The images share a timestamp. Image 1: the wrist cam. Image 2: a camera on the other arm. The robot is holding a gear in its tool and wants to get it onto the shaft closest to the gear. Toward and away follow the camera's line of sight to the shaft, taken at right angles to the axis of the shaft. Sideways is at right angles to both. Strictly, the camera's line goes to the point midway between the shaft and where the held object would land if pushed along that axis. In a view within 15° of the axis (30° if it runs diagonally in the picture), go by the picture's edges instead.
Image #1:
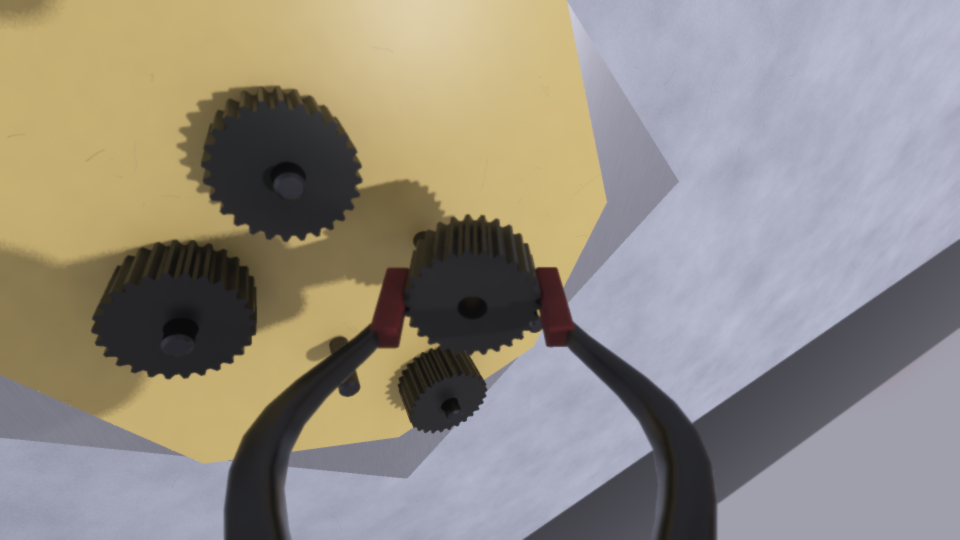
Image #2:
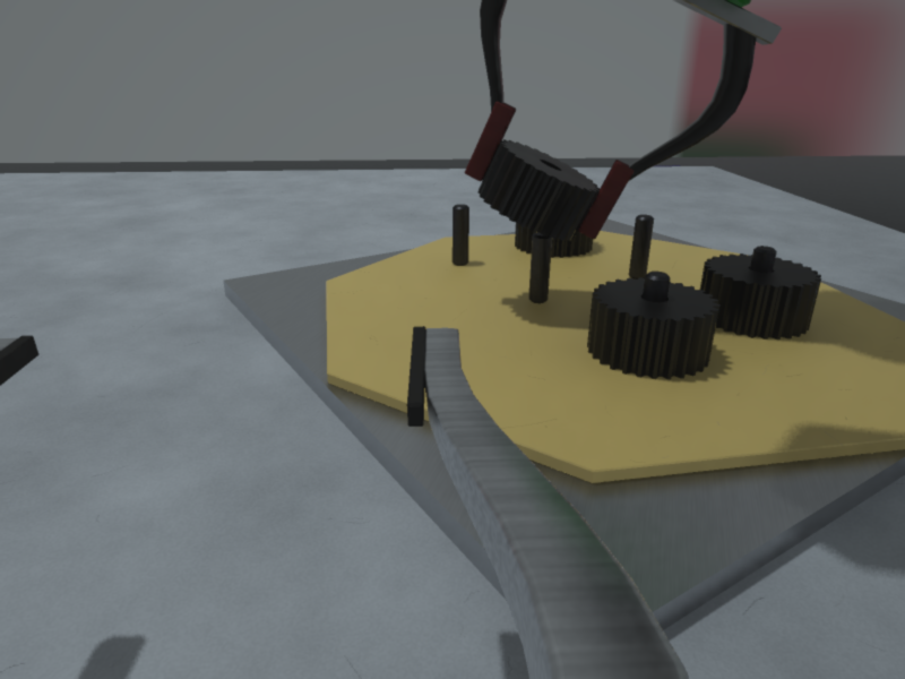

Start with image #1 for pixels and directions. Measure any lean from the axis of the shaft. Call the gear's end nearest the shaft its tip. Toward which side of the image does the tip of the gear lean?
Right
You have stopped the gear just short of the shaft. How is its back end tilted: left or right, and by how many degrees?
Left, 21°
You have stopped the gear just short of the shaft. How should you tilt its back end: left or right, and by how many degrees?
Right, 21°
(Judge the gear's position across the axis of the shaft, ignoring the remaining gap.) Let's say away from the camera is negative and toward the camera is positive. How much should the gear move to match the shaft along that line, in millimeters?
-4.4 mm
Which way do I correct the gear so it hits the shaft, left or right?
left
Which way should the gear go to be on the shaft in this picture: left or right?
left
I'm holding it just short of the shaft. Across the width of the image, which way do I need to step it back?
To the left.
